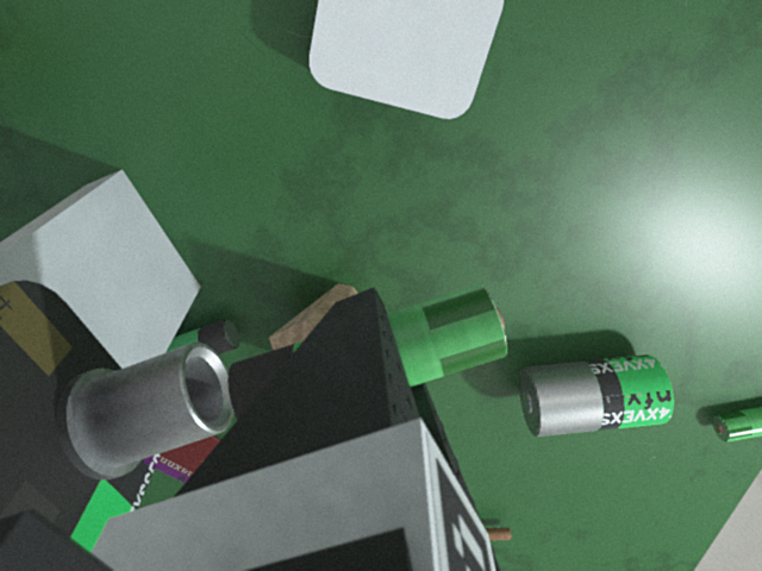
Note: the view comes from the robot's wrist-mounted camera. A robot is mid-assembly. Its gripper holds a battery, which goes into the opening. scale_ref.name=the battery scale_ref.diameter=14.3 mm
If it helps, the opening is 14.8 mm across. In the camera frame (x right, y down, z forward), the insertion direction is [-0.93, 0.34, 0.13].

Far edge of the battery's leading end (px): (254, 394)
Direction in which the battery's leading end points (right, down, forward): [-0.95, 0.30, 0.01]
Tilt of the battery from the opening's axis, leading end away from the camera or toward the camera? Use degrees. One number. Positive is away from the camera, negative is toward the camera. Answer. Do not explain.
-7
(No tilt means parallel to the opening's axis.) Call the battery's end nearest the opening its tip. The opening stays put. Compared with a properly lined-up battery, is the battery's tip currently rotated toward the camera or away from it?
The tip is rotated 7° toward the camera.
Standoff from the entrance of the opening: 11.9 mm
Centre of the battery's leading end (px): (242, 399)
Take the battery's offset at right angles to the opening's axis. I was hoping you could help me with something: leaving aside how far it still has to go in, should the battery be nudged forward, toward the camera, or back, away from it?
back
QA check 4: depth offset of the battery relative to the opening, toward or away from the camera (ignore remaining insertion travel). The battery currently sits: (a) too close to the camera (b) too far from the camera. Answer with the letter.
a
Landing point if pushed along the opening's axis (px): (187, 417)
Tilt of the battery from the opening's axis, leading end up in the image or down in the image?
Up
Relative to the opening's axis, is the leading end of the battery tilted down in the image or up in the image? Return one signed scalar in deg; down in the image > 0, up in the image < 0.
-2
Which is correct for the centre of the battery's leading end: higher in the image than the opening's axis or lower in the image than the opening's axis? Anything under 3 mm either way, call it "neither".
Lower
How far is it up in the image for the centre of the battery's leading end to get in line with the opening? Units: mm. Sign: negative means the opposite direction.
4.6
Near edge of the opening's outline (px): (192, 391)
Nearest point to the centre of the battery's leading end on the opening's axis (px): (259, 369)
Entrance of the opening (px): (210, 386)
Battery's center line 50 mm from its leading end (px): (493, 319)
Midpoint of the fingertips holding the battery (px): (380, 340)
